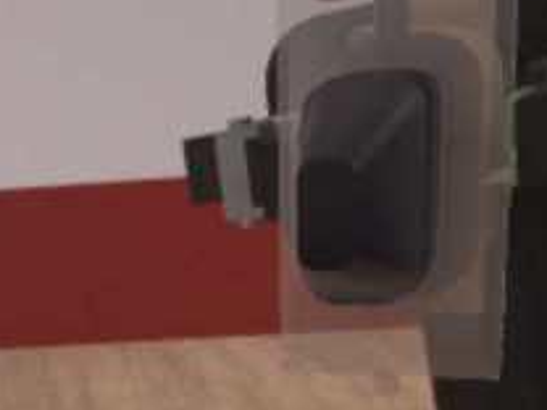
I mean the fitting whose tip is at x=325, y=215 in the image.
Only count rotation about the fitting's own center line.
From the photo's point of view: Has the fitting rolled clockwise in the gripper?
Yes
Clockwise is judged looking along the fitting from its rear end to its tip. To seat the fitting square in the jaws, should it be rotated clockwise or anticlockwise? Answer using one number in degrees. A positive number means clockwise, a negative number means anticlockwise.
6
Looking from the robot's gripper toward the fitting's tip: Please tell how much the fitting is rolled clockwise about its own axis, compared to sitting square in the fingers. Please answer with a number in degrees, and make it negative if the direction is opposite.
-6
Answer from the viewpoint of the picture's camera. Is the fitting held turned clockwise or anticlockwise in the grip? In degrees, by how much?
6 degrees clockwise
